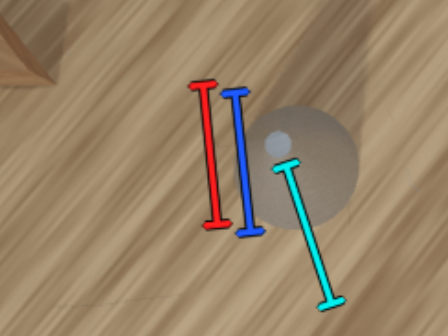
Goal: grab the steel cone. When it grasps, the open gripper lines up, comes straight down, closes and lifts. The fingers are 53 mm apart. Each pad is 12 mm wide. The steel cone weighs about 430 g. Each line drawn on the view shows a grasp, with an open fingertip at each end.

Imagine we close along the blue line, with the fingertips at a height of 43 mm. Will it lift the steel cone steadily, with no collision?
No.
